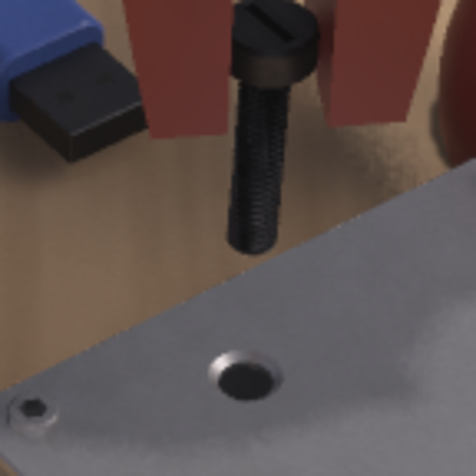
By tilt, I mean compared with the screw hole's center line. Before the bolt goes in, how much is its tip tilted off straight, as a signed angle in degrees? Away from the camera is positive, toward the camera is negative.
-2.0°
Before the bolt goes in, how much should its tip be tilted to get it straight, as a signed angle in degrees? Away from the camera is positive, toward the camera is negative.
+2.0°
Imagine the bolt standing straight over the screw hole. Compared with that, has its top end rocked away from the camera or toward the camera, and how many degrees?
Away from the camera, 2.0 degrees.
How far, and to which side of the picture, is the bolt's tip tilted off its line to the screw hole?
2.0° to the left
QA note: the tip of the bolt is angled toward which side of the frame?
Left
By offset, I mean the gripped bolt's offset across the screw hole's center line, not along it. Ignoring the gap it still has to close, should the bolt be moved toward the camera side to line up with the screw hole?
No
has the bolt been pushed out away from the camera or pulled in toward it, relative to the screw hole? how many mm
pulled in toward the camera, 2.5 mm
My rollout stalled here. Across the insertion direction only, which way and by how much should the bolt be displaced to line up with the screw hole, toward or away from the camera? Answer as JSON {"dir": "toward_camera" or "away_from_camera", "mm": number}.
{"dir": "away_from_camera", "mm": 2.5}
